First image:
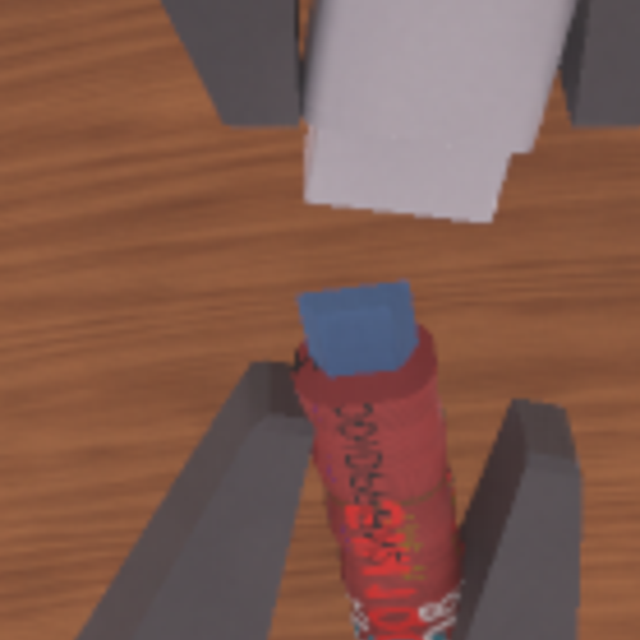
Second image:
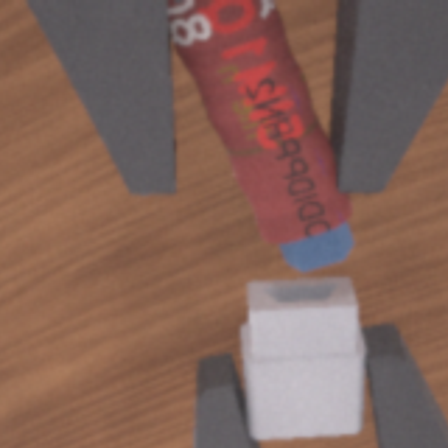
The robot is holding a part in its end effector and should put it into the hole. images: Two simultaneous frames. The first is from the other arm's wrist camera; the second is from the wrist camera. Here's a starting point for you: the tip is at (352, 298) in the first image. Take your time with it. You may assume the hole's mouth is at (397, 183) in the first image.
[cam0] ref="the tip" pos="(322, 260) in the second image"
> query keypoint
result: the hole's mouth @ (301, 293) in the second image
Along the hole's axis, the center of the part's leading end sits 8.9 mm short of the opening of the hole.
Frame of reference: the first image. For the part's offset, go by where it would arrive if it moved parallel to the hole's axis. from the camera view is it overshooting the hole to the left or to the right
to the left

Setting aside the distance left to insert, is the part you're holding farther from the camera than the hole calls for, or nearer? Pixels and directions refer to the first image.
Nearer

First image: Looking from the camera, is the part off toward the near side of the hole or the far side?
Near side

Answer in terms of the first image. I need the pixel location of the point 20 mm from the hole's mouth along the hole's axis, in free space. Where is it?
(360, 351)

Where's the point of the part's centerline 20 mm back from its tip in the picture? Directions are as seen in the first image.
(382, 455)

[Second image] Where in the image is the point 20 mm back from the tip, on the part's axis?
(273, 137)

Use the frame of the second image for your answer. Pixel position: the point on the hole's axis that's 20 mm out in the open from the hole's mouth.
(297, 173)

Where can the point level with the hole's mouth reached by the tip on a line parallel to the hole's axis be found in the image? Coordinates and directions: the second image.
(322, 312)

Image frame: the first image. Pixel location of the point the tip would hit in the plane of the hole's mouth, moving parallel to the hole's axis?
(369, 218)

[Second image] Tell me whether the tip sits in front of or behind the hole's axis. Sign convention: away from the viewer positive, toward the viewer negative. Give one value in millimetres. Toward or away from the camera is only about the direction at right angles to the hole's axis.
-5.1
